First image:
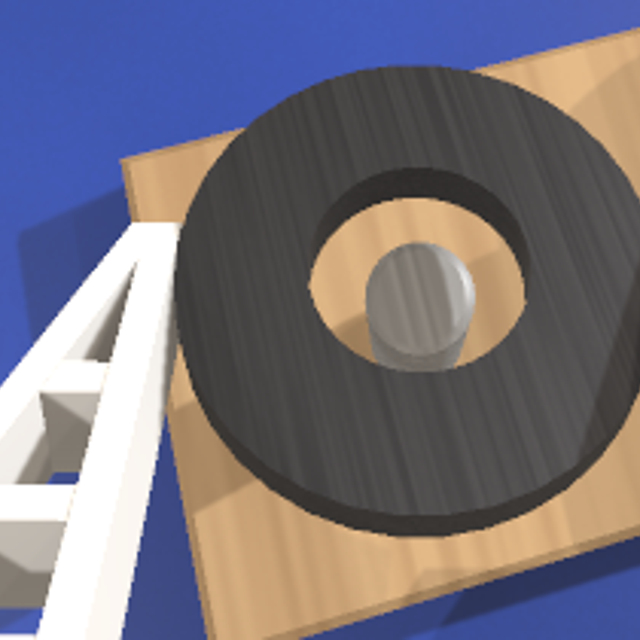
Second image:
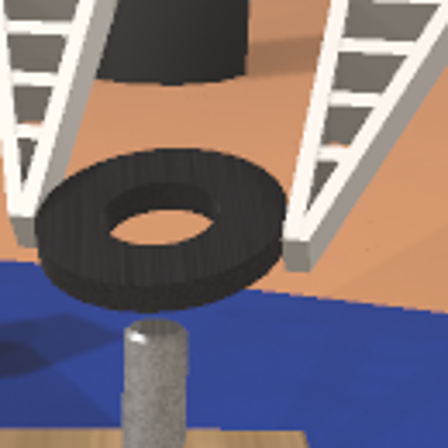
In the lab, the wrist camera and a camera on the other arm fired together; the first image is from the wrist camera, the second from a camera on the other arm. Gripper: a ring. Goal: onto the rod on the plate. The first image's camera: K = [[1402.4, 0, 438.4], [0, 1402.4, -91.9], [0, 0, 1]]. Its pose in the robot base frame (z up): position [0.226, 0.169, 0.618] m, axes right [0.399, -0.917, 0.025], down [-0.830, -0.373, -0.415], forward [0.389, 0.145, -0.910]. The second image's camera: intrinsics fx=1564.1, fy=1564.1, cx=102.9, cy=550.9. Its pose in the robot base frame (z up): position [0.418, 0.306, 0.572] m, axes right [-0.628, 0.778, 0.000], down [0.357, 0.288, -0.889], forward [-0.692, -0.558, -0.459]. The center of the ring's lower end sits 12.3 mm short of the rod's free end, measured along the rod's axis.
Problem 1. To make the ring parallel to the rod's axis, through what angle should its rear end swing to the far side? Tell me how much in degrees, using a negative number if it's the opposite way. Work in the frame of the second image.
16

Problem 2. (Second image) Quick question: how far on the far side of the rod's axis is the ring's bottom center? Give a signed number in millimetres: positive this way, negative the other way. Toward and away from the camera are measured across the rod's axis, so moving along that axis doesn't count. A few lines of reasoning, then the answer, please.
Bottom at [162, 241], rod at [155, 327]
Gap along the axis ≈ 12.3 mm
Pushed straight on, it lands at [161, 323]
Its miss has a component of 3.8 px to the far side
Scale that way ≈ 2.26 px/mm
Offset = 3.8 / 2.26 = 1.7 mm
Answer: 1.7

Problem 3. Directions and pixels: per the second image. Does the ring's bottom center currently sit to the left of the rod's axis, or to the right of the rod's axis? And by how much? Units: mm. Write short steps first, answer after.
Bottom at [162, 241], rod at [155, 327]
Gap along the axis ≈ 12.3 mm
Pushed straight on, it lands at [161, 323]
Its miss has a component of 5.3 px right
Scale that way ≈ 6.85 px/mm
Offset = 5.3 / 6.85 = 0.8 mm
Answer: right, 0.8 mm

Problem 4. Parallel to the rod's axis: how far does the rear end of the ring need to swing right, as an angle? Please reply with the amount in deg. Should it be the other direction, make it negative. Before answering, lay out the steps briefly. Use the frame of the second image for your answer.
Bottom at [162, 241]
10 mm back along its center line: [156, 179]
If it were straight, that would be at [163, 171]
The difference has a component of 6.8 px left
At about 7.19 px/mm, that's 6.8 / 7.19 = 0.9 mm
Its rear end leans asin(0.9 / 10) = 5° that way, so its bottom points right
Answer: 5

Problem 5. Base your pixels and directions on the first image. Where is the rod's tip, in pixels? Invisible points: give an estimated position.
[420, 295]

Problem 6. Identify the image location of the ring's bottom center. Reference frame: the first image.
[417, 293]

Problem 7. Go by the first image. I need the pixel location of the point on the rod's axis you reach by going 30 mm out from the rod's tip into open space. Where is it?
[426, 220]

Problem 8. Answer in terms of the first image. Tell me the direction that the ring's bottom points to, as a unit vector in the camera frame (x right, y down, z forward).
[-0.05, 0.66, 0.75]

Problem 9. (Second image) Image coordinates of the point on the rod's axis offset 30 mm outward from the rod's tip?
[159, 117]

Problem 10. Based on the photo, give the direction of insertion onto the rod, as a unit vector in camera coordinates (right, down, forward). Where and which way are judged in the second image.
[0.00, 0.89, 0.46]

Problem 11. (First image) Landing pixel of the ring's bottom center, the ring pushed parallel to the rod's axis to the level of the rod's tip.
[415, 317]

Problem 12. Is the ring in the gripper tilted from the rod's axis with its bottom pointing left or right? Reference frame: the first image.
left

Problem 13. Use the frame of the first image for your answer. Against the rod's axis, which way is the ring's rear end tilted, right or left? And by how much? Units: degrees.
right, 2°
